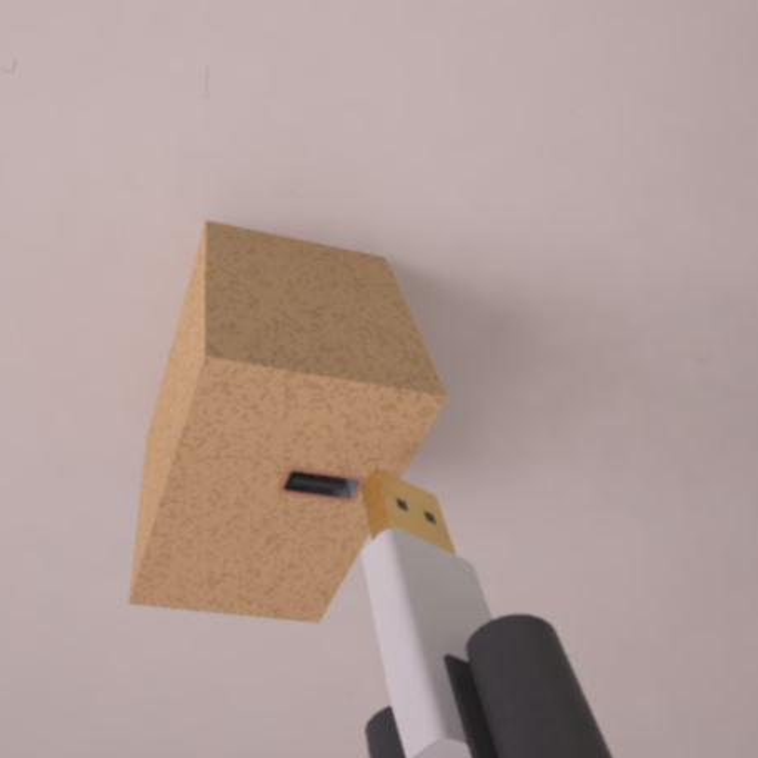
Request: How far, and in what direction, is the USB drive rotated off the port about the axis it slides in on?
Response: 16.8 degrees clockwise
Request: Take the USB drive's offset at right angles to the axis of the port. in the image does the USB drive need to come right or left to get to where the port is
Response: left
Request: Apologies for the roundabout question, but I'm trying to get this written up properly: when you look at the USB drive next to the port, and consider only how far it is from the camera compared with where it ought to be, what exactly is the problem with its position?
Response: It's too close to the camera
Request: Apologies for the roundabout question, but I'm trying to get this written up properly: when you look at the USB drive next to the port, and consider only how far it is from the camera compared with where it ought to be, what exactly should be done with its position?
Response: Move it farther from the camera
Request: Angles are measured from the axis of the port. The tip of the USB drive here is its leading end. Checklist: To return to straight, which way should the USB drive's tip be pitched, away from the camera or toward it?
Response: The tip should be pitched 4.8° toward the camera.
